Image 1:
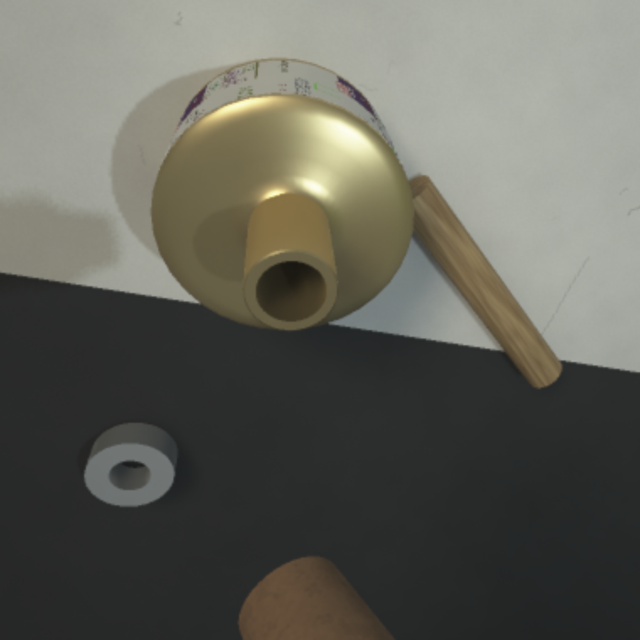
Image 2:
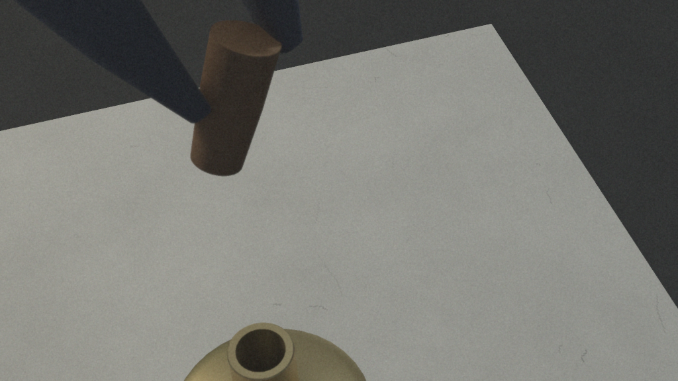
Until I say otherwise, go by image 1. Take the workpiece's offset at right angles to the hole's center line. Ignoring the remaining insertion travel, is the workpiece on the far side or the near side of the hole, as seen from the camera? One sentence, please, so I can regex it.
It is on the near side.
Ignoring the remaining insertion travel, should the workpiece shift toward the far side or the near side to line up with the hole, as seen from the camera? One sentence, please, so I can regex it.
It should shift toward the far side.
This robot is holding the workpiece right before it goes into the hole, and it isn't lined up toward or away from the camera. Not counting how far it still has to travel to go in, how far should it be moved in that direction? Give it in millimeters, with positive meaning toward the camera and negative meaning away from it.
-1.9 mm
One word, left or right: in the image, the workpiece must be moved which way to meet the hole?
right
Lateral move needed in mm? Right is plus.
1.5 mm
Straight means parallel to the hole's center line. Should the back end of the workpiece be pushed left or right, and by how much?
Left, 22°
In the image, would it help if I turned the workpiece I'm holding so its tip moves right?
Yes
